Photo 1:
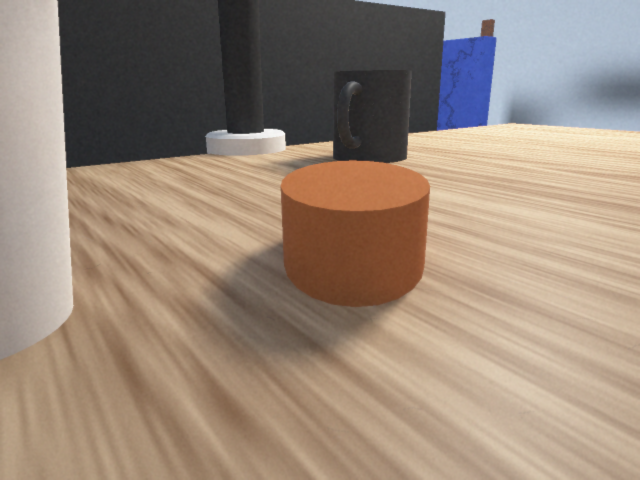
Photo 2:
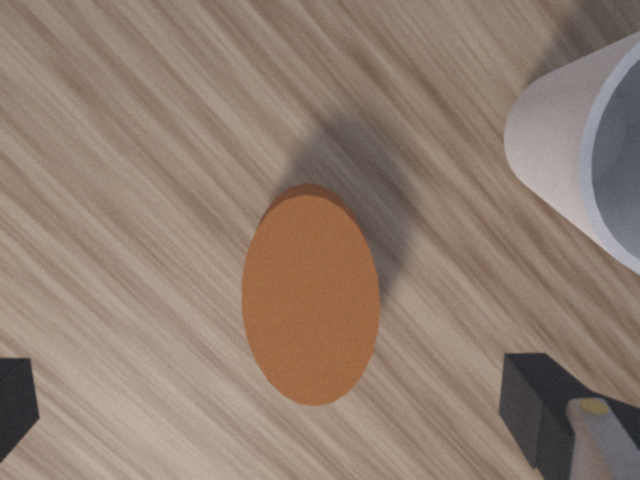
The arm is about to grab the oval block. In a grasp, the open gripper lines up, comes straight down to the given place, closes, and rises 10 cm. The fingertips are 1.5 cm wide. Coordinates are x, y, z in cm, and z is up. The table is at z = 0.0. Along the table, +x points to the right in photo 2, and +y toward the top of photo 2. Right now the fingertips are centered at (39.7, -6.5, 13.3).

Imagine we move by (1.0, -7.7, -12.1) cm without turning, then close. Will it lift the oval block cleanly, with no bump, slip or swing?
No
